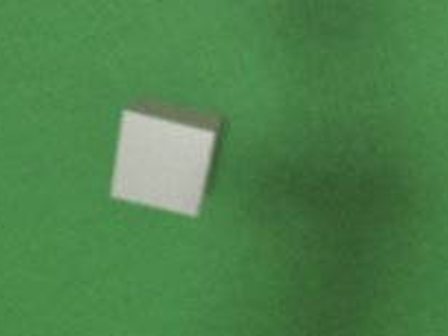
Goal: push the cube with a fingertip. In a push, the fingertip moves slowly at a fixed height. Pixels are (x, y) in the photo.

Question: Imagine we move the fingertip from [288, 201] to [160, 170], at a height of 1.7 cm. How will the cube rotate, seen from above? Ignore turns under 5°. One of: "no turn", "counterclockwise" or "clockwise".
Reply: clockwise
